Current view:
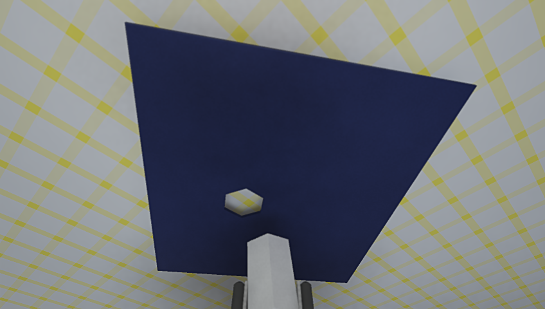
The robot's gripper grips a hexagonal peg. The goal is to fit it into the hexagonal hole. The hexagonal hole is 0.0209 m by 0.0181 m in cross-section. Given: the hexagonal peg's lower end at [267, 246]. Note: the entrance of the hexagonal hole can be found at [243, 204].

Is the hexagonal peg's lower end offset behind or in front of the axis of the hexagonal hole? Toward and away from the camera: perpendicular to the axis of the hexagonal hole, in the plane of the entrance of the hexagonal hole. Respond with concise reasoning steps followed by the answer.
Leading end at [267, 246], hexagonal hole at [243, 204]
Gap along the axis ≈ 20.5 mm
Pushed straight in, it lands at [267, 210]
Its miss has a component of 5.9 px away from the viewer
Scale that way ≈ 1.39 px/mm
Offset = 5.9 / 1.39 = 4.2 mm
Final answer: Behind
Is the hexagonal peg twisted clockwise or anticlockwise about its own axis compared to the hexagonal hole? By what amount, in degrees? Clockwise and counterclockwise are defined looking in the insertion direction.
Anticlockwise, 10 degrees
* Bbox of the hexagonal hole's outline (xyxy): [224, 189, 263, 217]
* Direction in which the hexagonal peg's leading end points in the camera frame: [-0.08, -0.59, 0.81]
